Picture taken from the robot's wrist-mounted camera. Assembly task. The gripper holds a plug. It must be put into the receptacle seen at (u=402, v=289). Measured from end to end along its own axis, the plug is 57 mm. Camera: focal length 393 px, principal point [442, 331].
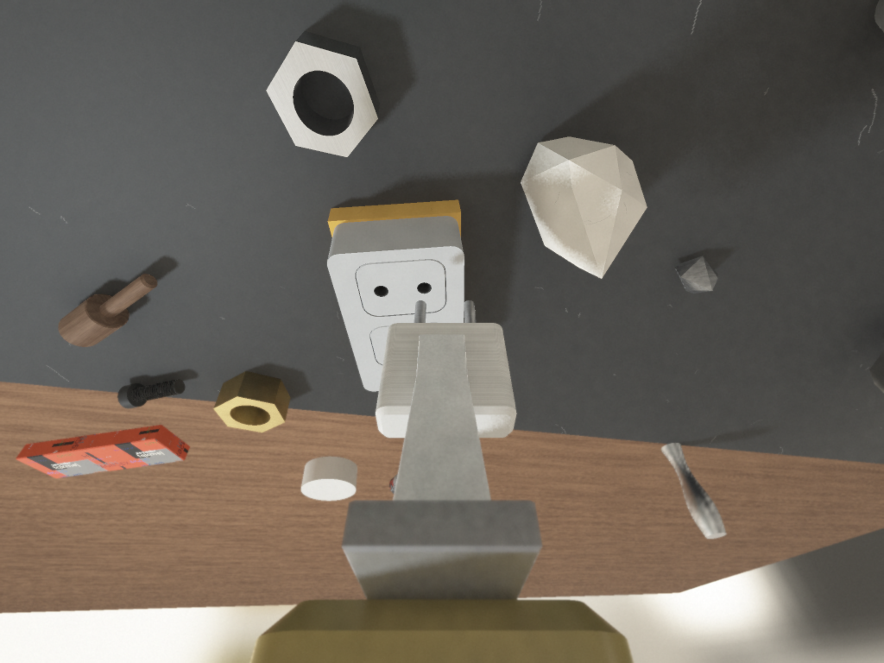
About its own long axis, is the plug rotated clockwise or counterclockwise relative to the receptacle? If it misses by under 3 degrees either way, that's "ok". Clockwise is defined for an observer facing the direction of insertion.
ok

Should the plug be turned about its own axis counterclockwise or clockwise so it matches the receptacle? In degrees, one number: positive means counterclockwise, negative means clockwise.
2

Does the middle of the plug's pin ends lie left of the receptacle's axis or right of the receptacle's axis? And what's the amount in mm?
17 mm right

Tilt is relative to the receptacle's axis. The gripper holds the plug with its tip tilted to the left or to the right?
The tip is tilted to the right.

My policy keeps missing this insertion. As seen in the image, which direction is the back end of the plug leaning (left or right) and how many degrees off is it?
Left, 4 degrees

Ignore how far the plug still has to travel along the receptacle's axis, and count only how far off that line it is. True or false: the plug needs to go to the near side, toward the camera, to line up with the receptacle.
False

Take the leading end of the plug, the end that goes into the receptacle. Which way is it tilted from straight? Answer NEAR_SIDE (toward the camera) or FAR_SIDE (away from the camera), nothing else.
FAR_SIDE

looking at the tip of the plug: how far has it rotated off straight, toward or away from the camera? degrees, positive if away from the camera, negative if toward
+4°

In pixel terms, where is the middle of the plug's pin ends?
[444, 303]

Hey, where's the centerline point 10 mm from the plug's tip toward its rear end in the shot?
[445, 320]

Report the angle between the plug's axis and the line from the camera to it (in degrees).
39

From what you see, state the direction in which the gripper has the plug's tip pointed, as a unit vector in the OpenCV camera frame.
[0.00, -0.68, 0.74]

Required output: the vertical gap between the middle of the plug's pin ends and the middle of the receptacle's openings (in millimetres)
19

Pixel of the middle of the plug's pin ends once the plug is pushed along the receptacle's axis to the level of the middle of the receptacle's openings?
[441, 274]

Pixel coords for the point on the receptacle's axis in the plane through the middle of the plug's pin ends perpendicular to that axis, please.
[403, 319]
